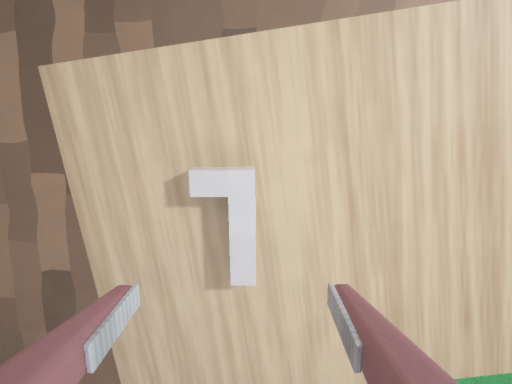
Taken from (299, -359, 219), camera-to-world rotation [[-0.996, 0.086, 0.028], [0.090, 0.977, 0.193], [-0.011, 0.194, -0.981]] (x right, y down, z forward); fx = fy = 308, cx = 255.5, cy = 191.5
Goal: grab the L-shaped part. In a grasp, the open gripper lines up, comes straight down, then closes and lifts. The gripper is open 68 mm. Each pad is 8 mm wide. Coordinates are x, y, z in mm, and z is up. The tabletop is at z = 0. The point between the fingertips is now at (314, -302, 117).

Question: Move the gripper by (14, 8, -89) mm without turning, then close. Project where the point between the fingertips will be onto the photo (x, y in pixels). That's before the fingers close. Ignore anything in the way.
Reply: (224, 235)

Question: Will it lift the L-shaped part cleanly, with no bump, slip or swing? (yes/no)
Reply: no

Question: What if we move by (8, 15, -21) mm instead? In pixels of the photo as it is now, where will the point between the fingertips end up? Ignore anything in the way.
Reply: (222, 301)

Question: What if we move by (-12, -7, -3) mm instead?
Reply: (263, 270)

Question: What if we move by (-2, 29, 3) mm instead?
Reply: (246, 369)

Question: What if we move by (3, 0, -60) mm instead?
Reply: (237, 236)
